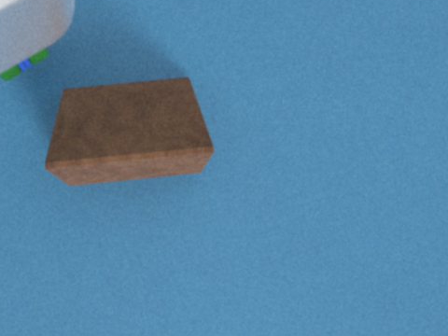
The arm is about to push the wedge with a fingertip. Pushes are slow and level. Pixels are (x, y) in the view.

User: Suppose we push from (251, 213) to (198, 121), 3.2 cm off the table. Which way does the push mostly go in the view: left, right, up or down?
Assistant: up

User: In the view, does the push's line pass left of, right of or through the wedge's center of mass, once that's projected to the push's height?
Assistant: Right of it

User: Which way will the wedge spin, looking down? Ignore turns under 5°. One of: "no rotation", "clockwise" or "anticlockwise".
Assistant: anticlockwise
